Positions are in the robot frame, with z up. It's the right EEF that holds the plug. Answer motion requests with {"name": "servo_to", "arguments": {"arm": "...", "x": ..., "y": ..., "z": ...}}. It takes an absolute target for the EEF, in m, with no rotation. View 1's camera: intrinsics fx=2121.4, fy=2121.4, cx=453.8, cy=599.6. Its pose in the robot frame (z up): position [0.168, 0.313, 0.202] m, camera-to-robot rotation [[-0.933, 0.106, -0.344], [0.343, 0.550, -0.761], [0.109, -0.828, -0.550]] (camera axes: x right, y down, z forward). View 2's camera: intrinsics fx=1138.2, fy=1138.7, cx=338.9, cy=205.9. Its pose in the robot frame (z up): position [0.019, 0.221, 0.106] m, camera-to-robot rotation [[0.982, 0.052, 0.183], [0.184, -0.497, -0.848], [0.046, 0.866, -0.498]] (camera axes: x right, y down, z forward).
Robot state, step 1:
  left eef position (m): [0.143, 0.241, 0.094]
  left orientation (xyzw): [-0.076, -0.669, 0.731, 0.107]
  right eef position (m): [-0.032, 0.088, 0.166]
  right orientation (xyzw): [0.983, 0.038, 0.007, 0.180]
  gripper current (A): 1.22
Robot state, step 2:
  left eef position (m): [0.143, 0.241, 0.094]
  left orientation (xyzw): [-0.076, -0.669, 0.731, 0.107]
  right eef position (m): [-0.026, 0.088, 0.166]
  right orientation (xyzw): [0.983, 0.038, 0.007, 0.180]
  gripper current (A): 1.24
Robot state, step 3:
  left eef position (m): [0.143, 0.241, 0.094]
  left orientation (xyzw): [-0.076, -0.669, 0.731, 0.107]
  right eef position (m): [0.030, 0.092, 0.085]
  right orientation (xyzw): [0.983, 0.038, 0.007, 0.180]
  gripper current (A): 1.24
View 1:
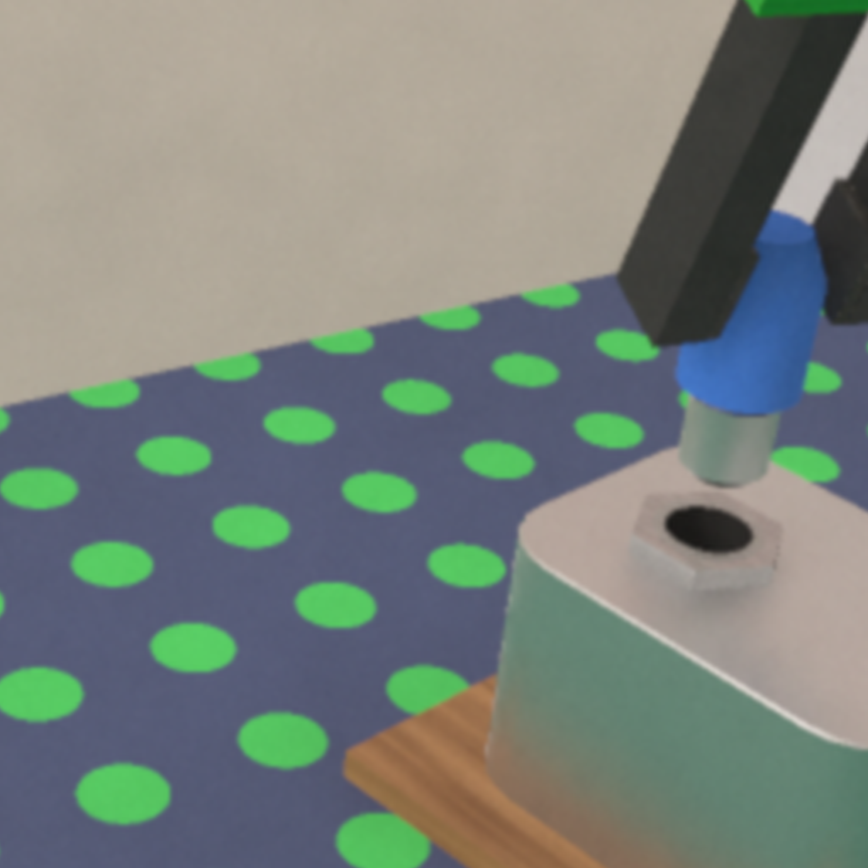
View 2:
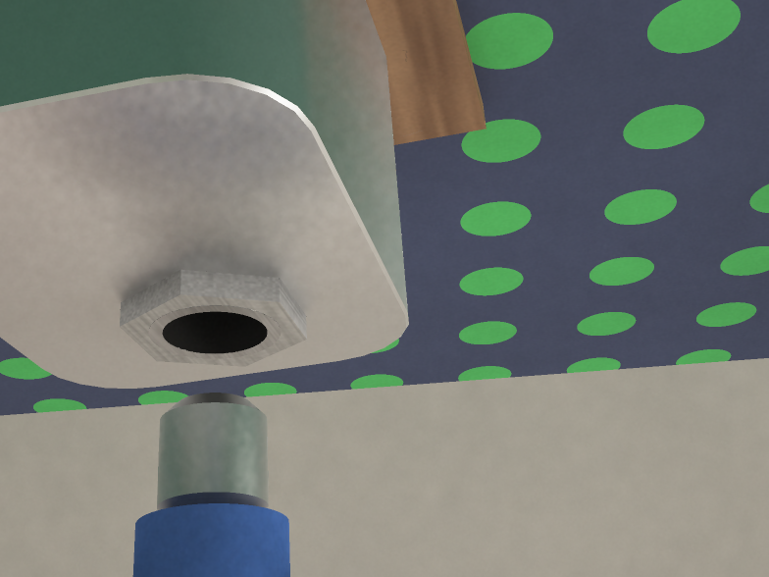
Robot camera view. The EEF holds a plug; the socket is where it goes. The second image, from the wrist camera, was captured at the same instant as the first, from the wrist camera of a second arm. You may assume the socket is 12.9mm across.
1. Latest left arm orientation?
[-0.076, -0.669, 0.731, 0.107]
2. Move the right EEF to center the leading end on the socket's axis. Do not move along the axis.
{"name": "servo_to", "arguments": {"arm": "right", "x": 0.030, "y": 0.092, "z": 0.085}}
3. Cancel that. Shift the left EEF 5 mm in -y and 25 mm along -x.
{"name": "servo_to", "arguments": {"arm": "left", "x": 0.118, "y": 0.236, "z": 0.094}}
